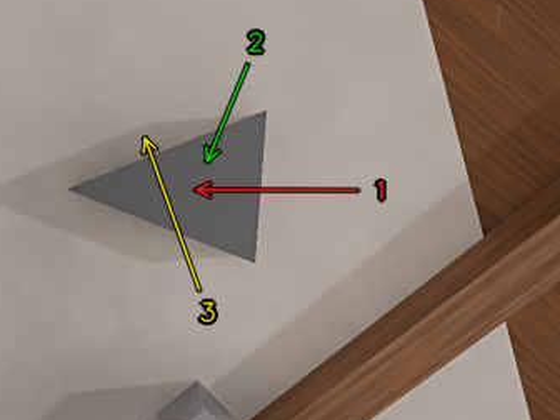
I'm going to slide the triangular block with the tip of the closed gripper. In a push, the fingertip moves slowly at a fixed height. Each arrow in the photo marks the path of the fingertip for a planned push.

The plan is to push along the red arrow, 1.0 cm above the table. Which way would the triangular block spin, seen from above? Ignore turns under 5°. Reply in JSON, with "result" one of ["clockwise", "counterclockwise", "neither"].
{"result": "neither"}
